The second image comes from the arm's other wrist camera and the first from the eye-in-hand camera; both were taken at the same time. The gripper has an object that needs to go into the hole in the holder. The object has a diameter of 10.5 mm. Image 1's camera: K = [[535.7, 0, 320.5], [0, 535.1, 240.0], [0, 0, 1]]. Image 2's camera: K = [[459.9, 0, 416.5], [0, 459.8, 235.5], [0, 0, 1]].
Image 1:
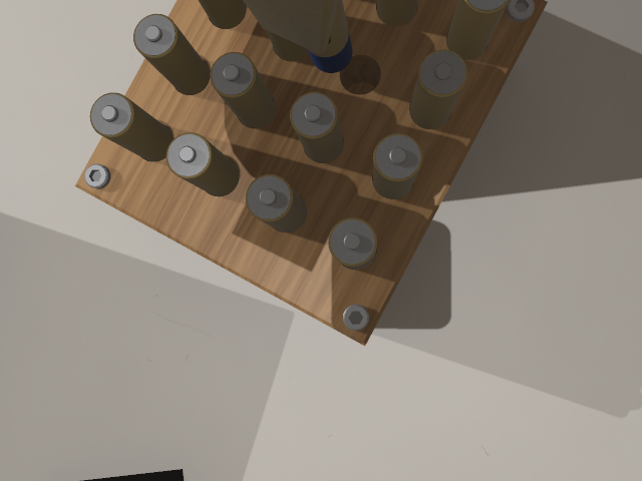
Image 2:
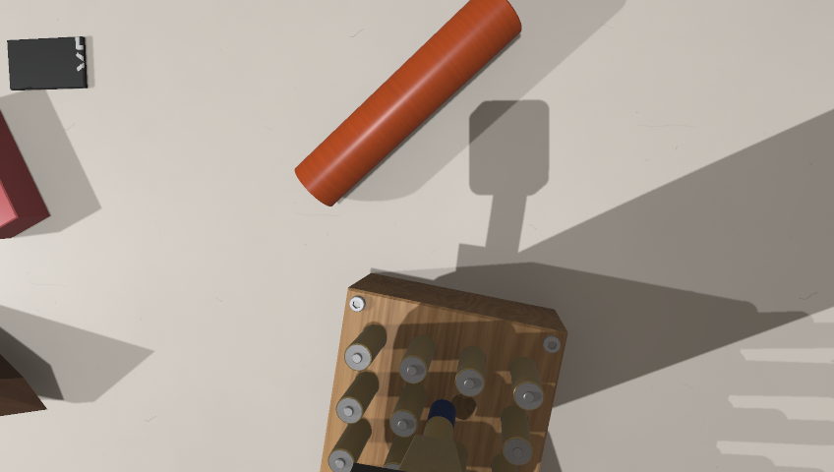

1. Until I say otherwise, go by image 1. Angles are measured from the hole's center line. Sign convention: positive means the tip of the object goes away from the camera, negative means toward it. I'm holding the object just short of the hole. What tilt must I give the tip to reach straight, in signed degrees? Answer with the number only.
-4
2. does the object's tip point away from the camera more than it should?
yes
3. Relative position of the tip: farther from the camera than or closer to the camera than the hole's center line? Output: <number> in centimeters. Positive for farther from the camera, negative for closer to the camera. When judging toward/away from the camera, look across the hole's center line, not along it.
0.40
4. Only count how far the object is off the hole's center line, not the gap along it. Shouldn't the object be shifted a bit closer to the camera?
Yes
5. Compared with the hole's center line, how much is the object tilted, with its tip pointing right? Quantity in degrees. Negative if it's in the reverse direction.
3
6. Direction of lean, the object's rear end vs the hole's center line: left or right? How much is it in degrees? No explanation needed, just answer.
Left, 3 degrees
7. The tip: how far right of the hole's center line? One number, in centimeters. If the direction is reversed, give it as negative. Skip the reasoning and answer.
-0.66
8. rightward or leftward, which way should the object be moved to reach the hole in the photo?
rightward
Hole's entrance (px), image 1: (360, 74)
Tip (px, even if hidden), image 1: (332, 52)
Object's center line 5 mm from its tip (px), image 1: (329, 46)
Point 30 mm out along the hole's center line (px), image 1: (357, 19)
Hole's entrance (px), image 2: (463, 406)
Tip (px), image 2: (443, 411)
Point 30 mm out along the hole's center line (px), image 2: (458, 446)
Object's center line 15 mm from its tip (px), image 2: (438, 433)
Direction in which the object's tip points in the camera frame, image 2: [0.17, -0.17, 0.97]
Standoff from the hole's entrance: 0.68 cm
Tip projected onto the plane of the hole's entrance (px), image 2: (444, 403)
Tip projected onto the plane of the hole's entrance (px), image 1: (333, 63)
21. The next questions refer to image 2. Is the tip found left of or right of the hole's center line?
Left
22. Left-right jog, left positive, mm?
-7.7 mm
